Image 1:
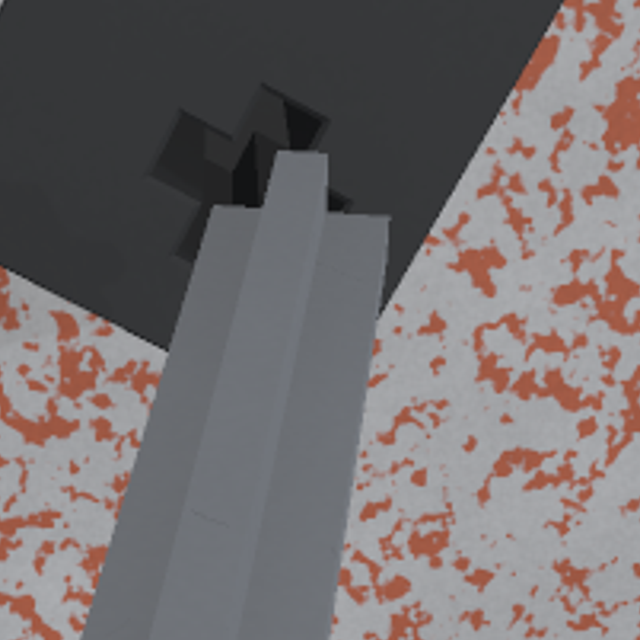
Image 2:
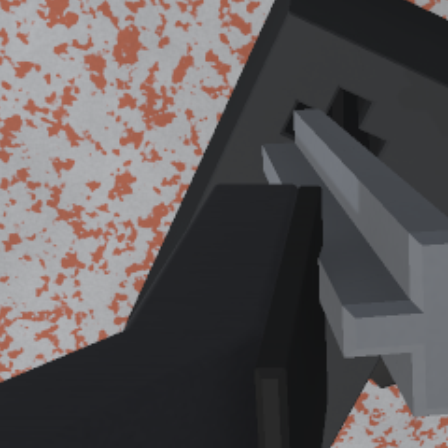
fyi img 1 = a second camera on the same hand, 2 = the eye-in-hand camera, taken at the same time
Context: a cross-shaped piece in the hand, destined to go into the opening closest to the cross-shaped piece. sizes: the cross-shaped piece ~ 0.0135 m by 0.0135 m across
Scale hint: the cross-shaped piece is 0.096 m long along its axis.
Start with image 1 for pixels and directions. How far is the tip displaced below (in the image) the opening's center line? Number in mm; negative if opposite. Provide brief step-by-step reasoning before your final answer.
Tip at (301, 228), opening at (247, 190)
Gap along the axis ≈ 9.1 mm
Pushed straight in, it lands at (297, 201)
Its miss has a component of 10.5 px down in the image
Scale that way ≈ 12.25 px/mm
Offset = 10.5 / 12.25 = 0.9 mm
Final answer: 0.9
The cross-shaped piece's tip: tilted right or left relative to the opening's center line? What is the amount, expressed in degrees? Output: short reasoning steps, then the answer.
Tip at (301, 228)
30 mm back along its center line: (253, 440)
If it were straight, that would be at (317, 342)
The difference has a component of 60.5 px left
At about 15.47 px/mm, that's 60.5 / 15.47 = 3.9 mm
Its rear end leans asin(3.9 / 30) = 7° that way, so its tip points right
Final answer: right, 7°
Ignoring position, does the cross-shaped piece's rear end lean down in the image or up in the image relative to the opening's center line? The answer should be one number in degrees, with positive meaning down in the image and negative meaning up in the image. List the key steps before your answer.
Tip at (301, 228)
30 mm back along its center line: (253, 440)
If it were straight, that would be at (317, 342)
The difference has a component of 103.4 px down in the image
At about 14.81 px/mm, that's 103.4 / 14.81 = 7.0 mm
Its rear end leans asin(7.0 / 30) = 13° that way, so its tip points up in the image
Final answer: 13
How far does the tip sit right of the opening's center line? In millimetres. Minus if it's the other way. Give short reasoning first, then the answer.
Tip at (301, 228), opening at (247, 190)
Gap along the axis ≈ 9.1 mm
Pushed straight in, it lands at (297, 201)
Its miss has a component of 49.6 px right
Scale that way ≈ 12.28 px/mm
Offset = 49.6 / 12.28 = 4.0 mm
Final answer: 4.0
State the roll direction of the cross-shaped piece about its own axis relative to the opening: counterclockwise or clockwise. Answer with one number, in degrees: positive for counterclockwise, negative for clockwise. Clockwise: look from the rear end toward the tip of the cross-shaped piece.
27
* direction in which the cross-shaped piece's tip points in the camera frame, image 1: [0.16, -0.60, 0.78]
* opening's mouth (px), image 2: (335, 137)
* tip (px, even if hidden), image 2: (307, 154)
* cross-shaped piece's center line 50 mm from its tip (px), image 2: (352, 212)
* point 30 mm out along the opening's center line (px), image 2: (334, 215)
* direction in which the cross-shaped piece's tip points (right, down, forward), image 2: [-0.18, -0.17, 0.97]
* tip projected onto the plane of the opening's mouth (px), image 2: (309, 133)
